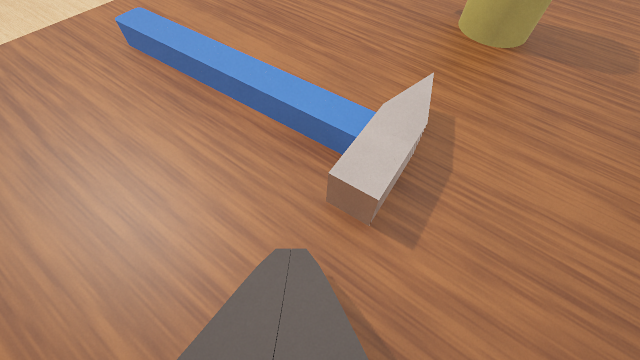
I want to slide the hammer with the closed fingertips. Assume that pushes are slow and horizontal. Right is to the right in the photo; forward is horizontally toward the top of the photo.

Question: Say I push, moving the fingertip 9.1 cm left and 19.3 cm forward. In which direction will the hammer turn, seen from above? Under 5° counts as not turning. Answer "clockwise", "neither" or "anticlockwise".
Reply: clockwise

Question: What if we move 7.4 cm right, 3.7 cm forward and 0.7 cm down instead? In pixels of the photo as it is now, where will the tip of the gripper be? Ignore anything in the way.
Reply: [418, 201]
